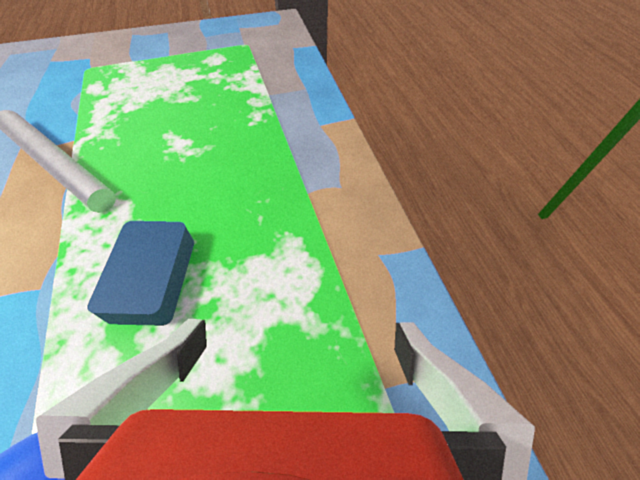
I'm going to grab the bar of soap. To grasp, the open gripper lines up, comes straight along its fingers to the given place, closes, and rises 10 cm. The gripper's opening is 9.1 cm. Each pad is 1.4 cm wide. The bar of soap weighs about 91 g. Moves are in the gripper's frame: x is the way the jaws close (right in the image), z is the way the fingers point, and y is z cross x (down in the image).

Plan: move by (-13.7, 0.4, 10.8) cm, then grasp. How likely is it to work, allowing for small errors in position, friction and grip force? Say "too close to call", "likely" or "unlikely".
likely
